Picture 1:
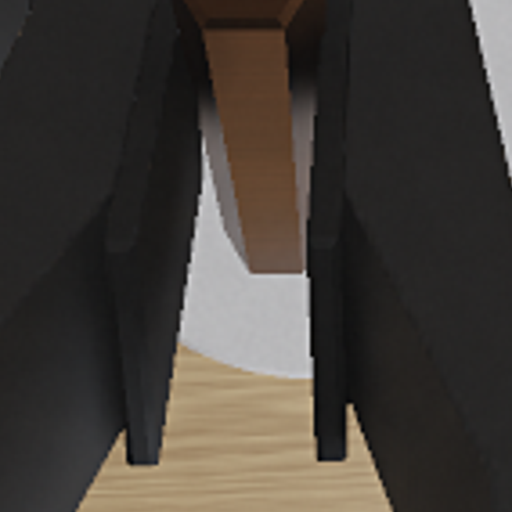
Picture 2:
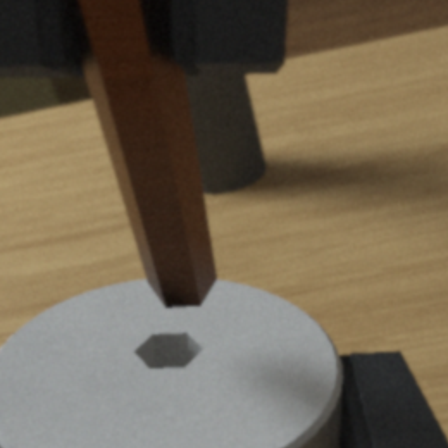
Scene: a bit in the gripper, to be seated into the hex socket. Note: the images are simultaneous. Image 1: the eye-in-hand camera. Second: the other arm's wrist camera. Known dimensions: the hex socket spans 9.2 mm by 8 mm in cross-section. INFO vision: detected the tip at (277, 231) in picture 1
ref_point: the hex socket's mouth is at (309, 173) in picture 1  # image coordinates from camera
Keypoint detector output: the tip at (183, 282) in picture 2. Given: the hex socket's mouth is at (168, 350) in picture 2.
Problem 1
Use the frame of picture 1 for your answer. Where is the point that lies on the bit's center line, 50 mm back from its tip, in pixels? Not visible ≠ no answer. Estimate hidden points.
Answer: (252, 32)
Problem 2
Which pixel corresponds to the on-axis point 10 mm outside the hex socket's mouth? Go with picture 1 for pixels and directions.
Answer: (303, 199)
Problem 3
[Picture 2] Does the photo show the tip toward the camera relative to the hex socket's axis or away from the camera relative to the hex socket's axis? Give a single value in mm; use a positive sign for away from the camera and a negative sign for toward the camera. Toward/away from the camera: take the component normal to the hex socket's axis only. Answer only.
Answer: 3.0
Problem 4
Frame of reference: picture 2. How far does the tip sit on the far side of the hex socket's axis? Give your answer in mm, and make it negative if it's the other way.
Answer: 3.0
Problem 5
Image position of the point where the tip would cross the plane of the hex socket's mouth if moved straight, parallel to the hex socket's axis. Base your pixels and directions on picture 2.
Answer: (187, 336)
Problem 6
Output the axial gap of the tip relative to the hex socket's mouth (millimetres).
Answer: 8.3 mm
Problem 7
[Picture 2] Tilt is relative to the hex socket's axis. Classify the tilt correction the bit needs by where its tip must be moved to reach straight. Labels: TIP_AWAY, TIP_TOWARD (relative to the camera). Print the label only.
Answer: TIP_TOWARD
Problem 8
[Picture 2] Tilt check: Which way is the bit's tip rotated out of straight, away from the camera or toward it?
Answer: The tip is rotated 28.5° away from the camera.
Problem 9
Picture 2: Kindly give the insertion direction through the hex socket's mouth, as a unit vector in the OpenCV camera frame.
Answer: [-0.01, 0.78, 0.63]
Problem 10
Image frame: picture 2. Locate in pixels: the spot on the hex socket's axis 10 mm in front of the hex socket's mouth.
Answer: (161, 285)
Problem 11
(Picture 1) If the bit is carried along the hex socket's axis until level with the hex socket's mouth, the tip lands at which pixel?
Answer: (283, 208)
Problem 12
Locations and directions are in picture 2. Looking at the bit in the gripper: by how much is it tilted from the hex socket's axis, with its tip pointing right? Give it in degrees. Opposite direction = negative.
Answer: 4.5
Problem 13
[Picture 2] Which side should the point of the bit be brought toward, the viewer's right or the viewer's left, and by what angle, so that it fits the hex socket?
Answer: The viewer's left, 4.5°
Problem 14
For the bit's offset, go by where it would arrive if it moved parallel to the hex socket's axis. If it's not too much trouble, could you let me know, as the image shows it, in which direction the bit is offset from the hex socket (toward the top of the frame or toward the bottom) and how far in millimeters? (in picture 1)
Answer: Toward the bottom of the frame, 3.2 mm
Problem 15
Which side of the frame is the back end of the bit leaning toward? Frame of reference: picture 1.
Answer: Right
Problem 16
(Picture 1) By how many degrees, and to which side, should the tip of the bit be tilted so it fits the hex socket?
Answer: 2.3° to the right
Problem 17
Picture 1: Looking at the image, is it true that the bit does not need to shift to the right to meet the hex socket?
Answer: No
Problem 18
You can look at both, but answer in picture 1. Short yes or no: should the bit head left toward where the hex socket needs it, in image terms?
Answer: No
